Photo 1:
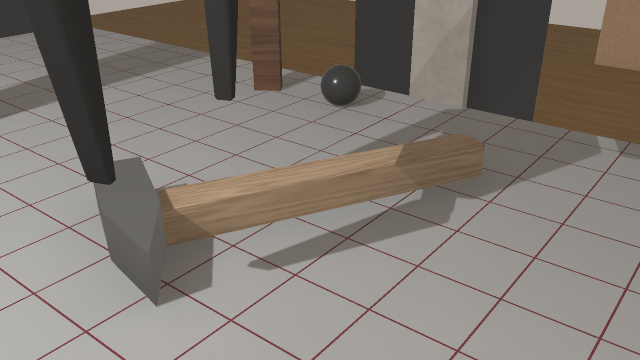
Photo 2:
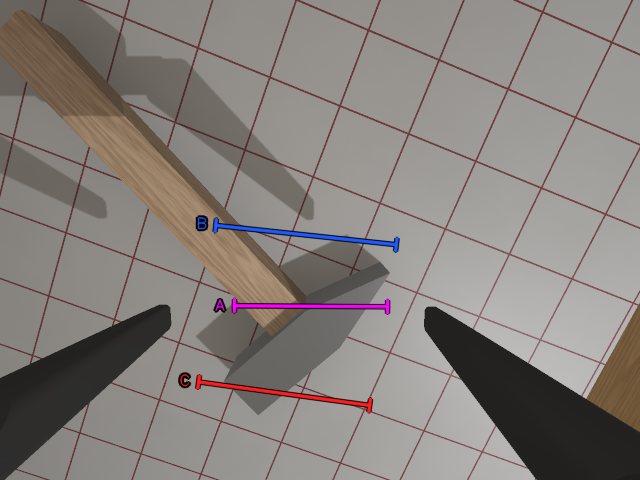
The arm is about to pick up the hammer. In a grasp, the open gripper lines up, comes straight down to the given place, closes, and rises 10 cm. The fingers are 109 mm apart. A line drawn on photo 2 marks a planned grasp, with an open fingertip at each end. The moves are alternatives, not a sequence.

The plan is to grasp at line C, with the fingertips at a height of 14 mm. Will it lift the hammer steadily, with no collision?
No

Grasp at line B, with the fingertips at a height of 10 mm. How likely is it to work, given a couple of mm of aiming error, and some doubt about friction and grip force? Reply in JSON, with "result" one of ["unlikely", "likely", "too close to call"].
{"result": "unlikely"}
